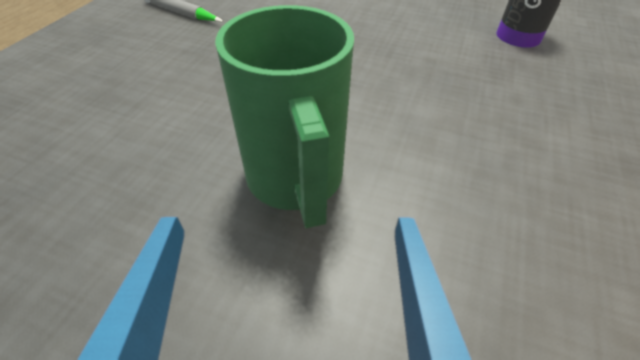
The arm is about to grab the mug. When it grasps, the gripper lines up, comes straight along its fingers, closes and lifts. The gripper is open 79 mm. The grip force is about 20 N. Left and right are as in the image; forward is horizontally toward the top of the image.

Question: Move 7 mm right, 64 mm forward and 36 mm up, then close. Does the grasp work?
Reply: No.

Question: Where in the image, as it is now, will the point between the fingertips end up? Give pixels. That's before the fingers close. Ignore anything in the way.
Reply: [309, 43]

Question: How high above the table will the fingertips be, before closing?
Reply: 115 mm

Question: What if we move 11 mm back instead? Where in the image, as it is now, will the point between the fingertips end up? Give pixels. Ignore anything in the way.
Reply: [287, 252]

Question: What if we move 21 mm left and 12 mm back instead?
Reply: [225, 253]
